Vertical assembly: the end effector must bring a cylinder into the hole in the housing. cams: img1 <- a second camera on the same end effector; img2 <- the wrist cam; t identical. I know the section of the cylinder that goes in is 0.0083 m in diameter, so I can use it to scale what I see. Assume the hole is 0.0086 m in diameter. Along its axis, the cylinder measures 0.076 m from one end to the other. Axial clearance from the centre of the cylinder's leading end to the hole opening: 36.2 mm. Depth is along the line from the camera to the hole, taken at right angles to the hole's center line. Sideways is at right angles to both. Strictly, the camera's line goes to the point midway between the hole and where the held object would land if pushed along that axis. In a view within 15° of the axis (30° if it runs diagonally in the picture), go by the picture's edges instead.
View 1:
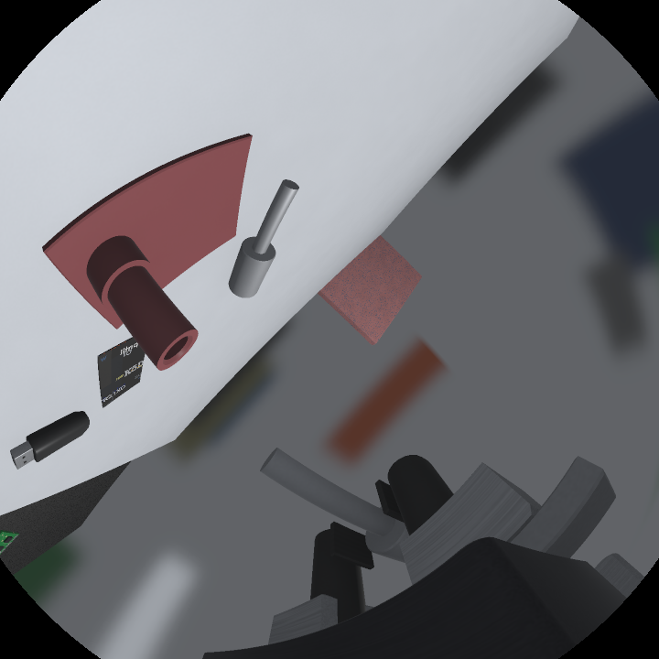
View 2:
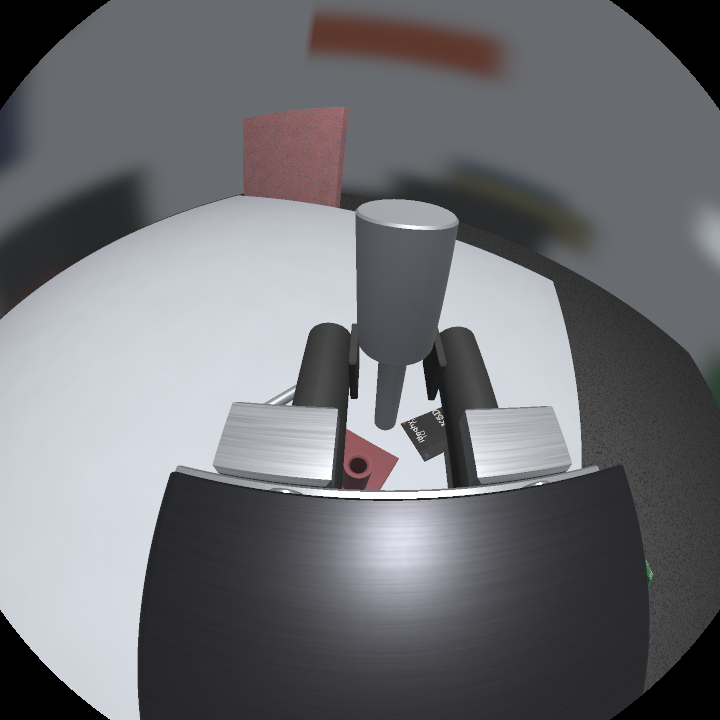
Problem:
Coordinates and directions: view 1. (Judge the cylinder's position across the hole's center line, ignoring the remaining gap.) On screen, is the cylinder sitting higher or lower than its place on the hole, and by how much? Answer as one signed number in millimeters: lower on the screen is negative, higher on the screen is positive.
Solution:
-4.2 mm
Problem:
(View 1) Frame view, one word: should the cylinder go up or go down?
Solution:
up
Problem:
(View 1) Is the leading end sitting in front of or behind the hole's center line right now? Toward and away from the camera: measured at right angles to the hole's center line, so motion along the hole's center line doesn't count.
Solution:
Behind
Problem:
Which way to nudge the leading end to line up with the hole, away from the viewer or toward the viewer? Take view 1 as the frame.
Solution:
Toward
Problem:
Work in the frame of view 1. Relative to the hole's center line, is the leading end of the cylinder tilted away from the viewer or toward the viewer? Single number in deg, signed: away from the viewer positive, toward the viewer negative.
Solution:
6
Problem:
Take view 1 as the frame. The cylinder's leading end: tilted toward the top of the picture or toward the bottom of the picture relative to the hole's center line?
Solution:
Down
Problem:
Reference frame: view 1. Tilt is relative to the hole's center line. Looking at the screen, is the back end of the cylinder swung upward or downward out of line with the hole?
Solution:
upward
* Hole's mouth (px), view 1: x=178, y=350
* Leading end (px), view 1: x=268, y=459
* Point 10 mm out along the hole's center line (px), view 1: x=204, y=378
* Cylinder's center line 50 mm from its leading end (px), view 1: x=402, y=531
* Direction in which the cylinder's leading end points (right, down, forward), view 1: [-0.80, -0.61, 0.00]
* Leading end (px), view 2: x=385, y=420
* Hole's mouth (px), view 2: x=358, y=464
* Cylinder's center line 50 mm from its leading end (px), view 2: x=398, y=316
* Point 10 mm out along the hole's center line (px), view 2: x=360, y=455
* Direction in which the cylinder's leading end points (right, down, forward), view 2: [0.01, 0.68, 0.73]
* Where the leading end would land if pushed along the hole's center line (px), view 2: x=372, y=460
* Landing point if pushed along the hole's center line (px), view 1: x=171, y=366
